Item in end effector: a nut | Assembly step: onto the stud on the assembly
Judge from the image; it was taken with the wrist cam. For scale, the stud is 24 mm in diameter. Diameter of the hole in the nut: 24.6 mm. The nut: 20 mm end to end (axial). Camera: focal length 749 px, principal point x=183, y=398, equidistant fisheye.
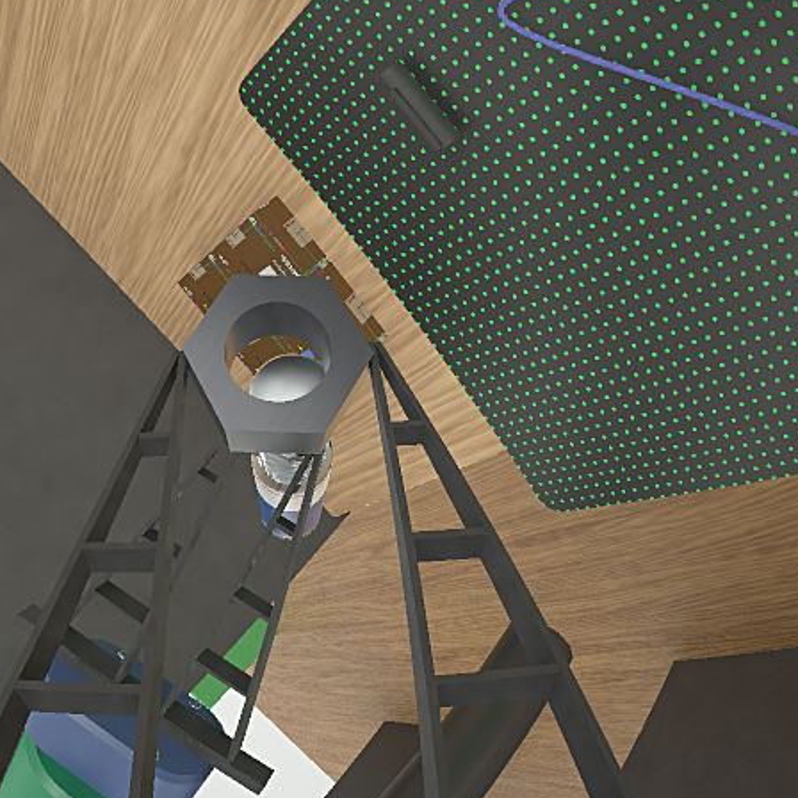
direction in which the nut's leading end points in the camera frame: [0.12, 0.31, 0.95]
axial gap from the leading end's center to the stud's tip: 10.6 mm
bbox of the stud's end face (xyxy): [252, 355, 332, 431]
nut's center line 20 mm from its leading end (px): x=277, y=350
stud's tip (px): x=292, y=392
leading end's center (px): x=277, y=379
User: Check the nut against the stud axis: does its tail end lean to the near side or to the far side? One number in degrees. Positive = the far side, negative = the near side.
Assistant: -2
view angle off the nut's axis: 19°
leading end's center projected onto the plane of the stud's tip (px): x=278, y=393
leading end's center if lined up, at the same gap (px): x=292, y=378
